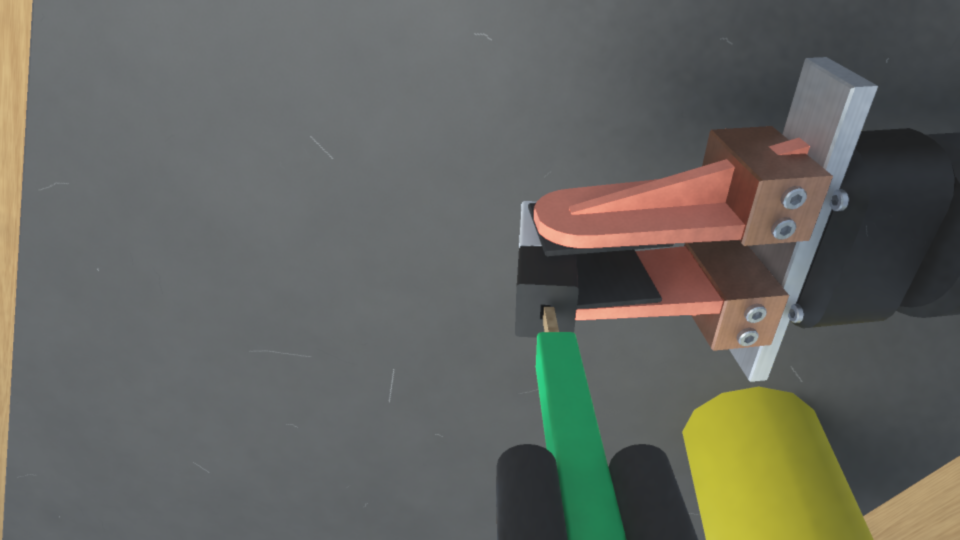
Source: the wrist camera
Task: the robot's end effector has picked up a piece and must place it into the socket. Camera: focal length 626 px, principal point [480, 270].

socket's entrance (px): [545, 312]
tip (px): [548, 314]
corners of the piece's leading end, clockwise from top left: [544, 306], [553, 306], [552, 322], [543, 322]
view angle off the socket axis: 40°
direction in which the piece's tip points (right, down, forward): [0.00, -0.46, 0.89]
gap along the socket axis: 3 mm
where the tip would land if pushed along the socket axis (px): [548, 306]
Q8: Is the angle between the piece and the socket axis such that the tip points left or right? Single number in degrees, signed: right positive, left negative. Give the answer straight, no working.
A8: -5
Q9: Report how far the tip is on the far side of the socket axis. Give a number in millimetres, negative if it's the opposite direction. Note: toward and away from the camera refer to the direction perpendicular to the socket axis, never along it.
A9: -2
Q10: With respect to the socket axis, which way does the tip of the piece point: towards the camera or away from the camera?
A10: away
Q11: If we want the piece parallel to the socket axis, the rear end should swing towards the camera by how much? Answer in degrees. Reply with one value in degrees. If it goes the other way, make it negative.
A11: -9
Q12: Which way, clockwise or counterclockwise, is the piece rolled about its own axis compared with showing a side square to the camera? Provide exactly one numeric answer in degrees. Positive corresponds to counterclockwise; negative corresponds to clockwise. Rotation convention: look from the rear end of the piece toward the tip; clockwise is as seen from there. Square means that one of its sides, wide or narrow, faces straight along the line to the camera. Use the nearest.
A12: -12
